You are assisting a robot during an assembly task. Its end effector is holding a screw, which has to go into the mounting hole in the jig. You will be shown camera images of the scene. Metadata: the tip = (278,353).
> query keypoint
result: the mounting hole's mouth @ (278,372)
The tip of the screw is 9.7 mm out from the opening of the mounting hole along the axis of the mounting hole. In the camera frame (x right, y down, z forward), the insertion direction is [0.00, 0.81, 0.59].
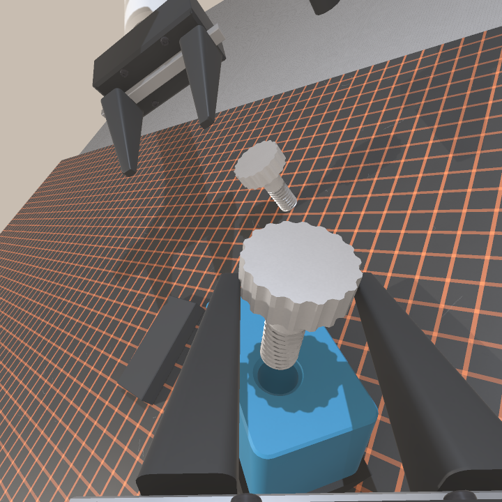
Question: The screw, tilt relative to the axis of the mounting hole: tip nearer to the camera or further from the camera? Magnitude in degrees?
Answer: Further, 5°
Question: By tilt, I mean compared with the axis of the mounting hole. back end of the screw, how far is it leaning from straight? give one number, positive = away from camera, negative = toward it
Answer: -5°
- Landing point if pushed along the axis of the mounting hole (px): (277,368)
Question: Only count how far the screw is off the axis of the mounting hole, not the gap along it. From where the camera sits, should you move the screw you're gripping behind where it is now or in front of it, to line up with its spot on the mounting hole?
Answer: In front
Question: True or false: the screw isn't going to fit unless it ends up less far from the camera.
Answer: True
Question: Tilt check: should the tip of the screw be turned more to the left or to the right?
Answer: right
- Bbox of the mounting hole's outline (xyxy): [257, 356, 298, 391]
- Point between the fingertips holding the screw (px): (295,277)
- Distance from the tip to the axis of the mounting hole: 2.4 mm
